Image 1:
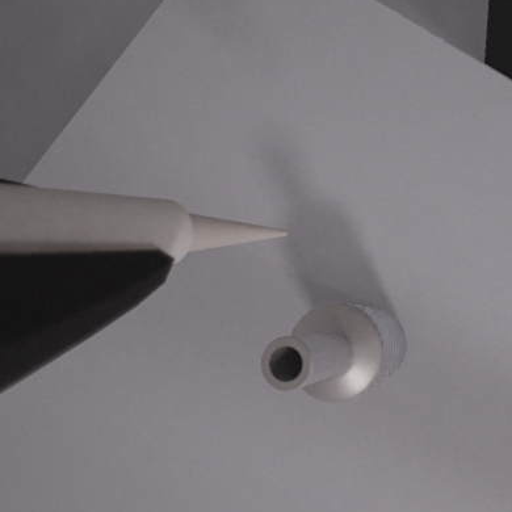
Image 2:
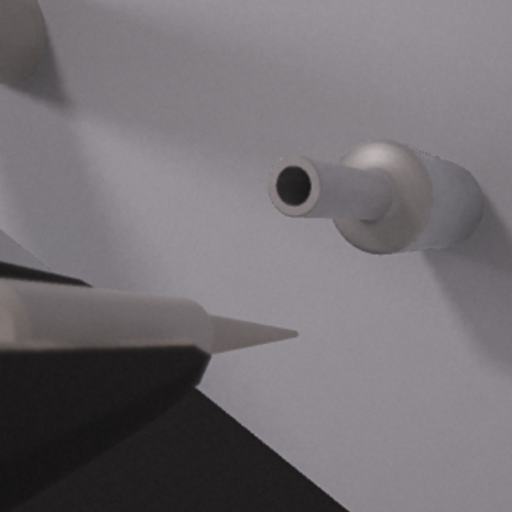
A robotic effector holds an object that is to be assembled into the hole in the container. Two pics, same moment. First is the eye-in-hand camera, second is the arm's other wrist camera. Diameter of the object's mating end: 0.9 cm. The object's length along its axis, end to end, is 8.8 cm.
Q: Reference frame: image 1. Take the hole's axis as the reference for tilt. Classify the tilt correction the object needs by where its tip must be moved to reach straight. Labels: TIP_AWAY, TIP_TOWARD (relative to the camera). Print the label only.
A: TIP_AWAY

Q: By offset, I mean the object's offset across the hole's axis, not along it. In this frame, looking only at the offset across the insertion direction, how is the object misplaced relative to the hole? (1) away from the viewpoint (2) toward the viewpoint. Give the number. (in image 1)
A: 1
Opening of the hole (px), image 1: (285, 363)
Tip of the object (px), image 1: (284, 232)
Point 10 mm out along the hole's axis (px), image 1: (273, 366)
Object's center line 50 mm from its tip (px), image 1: (165, 232)
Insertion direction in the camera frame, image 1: [0.19, 0.16, 0.97]
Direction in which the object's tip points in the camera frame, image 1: [0.32, 0.00, 0.95]
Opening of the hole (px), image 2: (293, 186)
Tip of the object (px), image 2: (295, 334)
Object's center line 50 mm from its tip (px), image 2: (179, 334)
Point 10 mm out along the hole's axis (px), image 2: (271, 183)
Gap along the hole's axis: 6.0 mm
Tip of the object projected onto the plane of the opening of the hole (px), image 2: (306, 330)
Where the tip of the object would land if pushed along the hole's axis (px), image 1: (291, 236)

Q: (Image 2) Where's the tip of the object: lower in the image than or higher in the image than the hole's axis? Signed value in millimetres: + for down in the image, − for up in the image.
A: +37.7

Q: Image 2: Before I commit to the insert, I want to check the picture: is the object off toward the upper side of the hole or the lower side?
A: It's off toward the lower side in the picture.

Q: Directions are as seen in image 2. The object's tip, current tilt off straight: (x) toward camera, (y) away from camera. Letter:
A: y

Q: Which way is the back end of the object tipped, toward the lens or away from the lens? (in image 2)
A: Toward the lens
